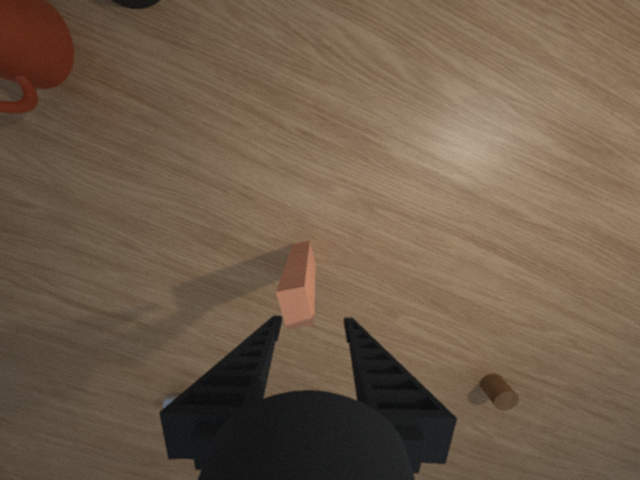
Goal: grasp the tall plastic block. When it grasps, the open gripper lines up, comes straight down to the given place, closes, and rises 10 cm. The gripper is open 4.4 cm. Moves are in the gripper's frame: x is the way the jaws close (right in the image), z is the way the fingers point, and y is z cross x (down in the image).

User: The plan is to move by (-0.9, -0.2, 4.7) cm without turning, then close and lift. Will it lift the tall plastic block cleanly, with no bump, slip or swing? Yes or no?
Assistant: Yes

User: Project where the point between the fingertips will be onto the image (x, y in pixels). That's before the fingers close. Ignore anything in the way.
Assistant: (303, 286)
